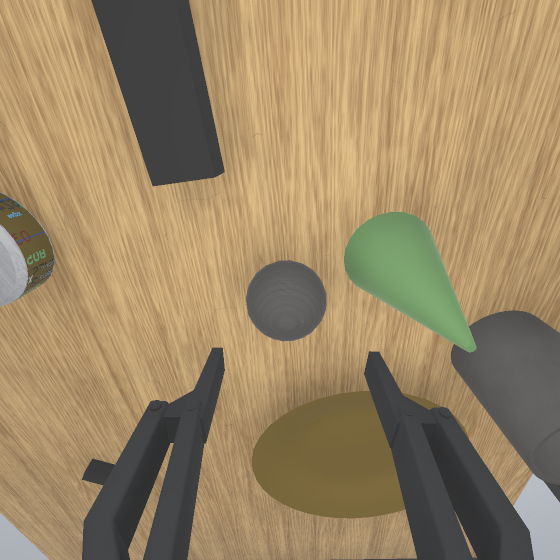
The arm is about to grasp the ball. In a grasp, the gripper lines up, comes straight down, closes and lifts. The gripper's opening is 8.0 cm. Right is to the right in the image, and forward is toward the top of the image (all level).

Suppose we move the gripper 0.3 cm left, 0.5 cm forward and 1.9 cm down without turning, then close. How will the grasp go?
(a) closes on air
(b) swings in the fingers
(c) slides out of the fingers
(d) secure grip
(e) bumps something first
a
